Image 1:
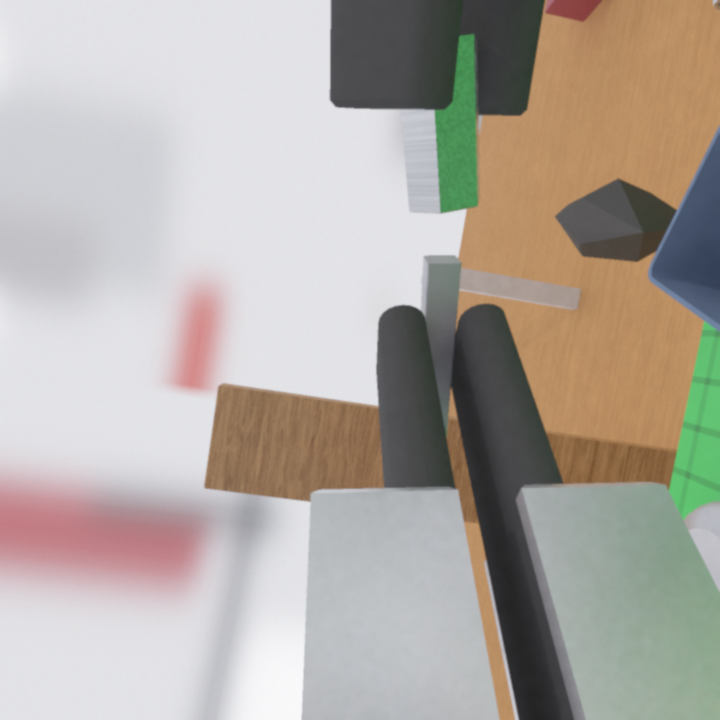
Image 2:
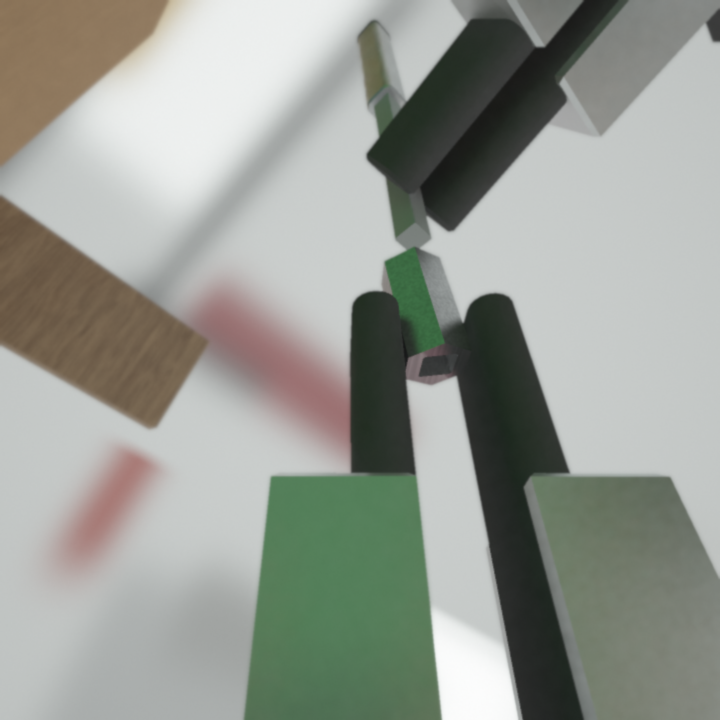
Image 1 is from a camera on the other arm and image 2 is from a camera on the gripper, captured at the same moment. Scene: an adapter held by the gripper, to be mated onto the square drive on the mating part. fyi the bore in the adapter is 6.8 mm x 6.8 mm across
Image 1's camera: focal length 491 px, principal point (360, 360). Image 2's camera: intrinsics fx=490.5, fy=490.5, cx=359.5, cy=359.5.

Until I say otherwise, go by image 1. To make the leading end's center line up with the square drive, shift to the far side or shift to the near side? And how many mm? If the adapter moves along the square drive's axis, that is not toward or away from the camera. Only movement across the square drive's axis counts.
Near side, 2 mm
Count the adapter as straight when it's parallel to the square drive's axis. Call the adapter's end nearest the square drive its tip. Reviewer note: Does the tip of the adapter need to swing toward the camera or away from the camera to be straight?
The tip needs to swing 2° toward the camera.
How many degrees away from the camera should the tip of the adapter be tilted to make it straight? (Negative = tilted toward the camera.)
-2°
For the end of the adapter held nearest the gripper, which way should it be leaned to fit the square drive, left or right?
right
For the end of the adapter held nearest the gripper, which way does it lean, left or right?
left
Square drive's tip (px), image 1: (441, 259)
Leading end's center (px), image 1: (445, 206)
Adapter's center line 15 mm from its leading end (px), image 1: (440, 117)
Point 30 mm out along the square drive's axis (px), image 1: (454, 78)
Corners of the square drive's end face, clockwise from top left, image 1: (422, 255), (455, 254), (462, 263), (427, 263)
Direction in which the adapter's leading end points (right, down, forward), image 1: [0.13, 0.89, 0.45]
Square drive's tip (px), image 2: (413, 238)
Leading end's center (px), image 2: (409, 270)
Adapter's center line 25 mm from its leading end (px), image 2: (436, 361)
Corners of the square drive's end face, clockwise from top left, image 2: (394, 239), (415, 222), (432, 238), (411, 254)
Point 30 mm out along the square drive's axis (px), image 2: (432, 334)
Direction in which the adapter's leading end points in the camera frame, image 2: [-0.15, -0.81, 0.57]
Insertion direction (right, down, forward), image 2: [-0.05, -0.77, 0.64]
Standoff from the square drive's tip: 9 mm
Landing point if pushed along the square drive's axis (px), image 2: (404, 243)
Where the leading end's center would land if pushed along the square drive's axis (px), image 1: (441, 256)
